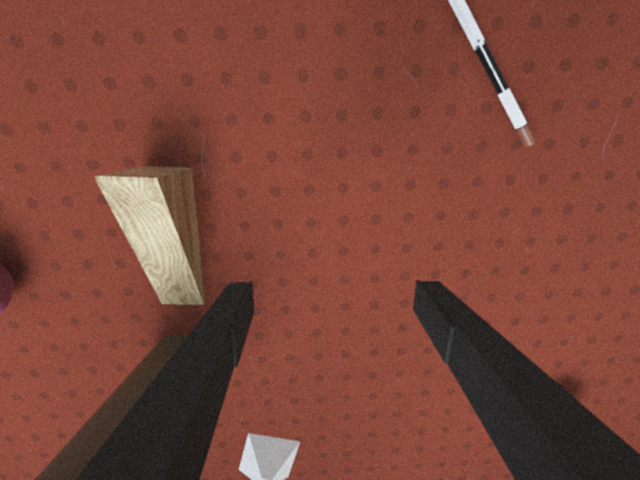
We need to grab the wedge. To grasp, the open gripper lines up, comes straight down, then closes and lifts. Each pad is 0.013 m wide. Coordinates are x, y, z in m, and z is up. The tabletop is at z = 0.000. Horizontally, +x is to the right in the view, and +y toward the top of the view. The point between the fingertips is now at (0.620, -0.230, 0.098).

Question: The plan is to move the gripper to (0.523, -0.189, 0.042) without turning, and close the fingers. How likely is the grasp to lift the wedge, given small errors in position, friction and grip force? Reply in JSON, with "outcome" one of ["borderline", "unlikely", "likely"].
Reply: {"outcome": "likely"}

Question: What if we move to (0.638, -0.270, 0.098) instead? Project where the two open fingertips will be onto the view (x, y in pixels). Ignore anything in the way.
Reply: (302, 378) and (445, 376)

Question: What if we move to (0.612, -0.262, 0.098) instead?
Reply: (238, 365) and (386, 362)

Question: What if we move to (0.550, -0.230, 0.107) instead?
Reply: (45, 312) and (226, 310)

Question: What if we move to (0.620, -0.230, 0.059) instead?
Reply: (266, 257) and (389, 256)

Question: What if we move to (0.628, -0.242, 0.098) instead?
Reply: (275, 321) and (429, 319)

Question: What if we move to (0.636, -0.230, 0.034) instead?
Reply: (299, 240) and (405, 240)

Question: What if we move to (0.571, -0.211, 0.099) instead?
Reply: (108, 250) and (284, 250)

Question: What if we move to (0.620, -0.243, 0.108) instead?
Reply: (251, 341) and (419, 339)
